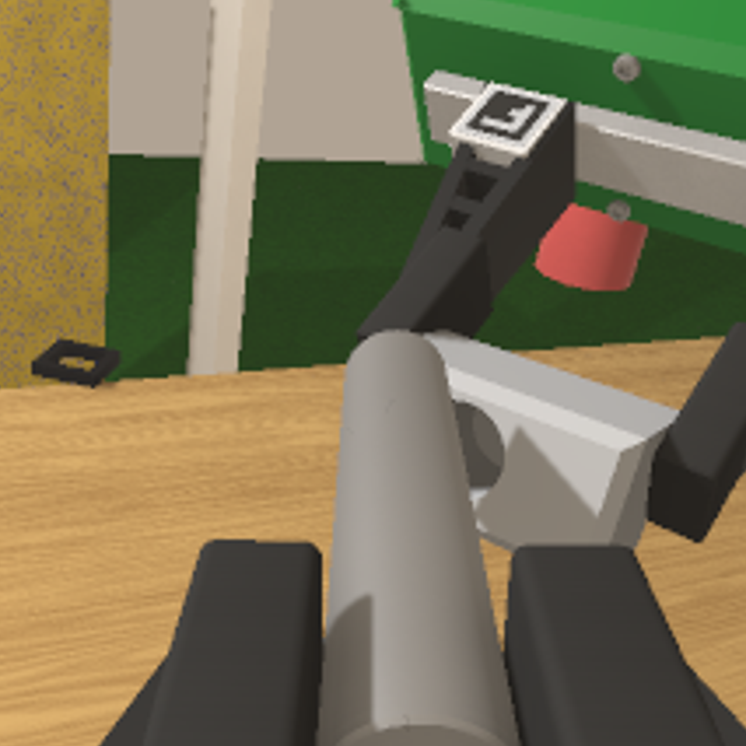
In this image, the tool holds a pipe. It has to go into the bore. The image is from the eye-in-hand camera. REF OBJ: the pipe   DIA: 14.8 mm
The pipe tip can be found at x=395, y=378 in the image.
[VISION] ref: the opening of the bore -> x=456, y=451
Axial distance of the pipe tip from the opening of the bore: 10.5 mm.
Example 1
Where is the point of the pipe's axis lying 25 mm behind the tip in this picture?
x=399, y=454

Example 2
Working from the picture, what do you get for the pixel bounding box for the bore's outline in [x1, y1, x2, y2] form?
[411, 400, 504, 501]

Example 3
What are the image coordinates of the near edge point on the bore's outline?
x=501, y=437

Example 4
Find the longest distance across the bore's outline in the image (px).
103

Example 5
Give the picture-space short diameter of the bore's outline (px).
91

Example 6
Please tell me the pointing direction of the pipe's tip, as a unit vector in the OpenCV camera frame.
[0.05, -0.44, 0.90]

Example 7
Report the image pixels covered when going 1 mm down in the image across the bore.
6.5

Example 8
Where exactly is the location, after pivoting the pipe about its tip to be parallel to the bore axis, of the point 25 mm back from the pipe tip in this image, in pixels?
x=297, y=403

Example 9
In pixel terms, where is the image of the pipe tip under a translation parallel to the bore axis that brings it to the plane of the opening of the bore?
x=428, y=370

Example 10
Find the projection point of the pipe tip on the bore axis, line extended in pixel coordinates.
x=425, y=464

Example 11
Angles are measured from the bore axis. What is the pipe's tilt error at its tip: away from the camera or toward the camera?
The tip is off by 23.7° away from the camera.

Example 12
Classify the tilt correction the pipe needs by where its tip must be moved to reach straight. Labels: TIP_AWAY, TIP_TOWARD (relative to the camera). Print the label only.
TIP_TOWARD

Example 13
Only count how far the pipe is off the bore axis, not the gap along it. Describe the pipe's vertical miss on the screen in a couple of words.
Too far up

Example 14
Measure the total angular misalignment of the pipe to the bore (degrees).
32.8
